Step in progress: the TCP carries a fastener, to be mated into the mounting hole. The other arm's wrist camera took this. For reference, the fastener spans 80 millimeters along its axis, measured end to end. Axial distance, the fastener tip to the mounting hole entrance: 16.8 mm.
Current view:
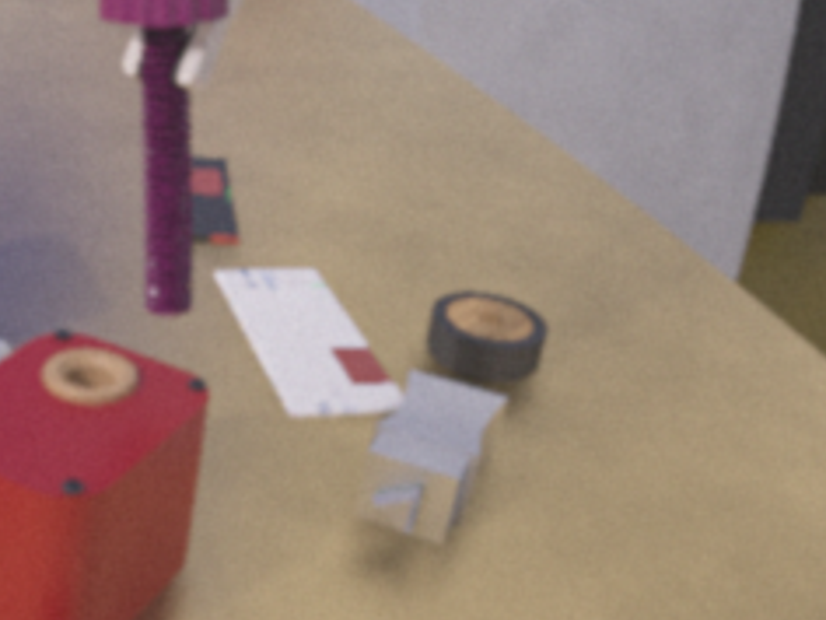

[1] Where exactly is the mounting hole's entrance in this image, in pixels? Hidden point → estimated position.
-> [90, 371]
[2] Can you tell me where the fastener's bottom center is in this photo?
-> [169, 308]
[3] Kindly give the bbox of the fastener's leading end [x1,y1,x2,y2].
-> [144, 298, 193, 317]
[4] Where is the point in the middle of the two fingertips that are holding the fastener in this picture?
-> [161, 81]
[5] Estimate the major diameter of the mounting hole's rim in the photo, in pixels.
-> 51
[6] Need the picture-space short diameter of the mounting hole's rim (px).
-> 25
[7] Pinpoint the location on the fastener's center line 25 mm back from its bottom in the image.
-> [168, 207]
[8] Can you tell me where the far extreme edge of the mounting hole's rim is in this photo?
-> [92, 358]
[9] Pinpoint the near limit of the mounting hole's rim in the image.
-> [89, 384]
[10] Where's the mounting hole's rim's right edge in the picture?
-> [116, 373]
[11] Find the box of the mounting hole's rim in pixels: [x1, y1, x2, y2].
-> [65, 358, 116, 384]
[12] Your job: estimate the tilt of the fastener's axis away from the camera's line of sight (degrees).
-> 67
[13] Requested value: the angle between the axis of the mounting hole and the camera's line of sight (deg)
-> 60
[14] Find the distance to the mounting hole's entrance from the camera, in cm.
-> 29.1 cm
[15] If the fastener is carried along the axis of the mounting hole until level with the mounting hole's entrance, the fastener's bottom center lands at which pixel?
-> [162, 369]
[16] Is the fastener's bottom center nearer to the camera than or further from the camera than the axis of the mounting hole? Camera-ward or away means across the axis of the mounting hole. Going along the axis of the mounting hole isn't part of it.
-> further
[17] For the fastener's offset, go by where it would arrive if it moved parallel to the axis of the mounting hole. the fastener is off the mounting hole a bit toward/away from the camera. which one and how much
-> away, 3.6 mm
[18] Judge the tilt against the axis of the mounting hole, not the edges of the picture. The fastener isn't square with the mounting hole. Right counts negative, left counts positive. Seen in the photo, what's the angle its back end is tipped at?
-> 5°
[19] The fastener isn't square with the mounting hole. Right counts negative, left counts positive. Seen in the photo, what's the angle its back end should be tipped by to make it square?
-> -5°
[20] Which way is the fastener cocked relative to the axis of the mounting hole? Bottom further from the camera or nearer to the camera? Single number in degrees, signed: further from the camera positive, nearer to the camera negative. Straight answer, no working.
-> -4
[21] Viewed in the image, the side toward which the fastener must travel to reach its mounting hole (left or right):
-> Left
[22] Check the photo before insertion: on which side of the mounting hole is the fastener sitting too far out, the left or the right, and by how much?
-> The right, 17.2 mm
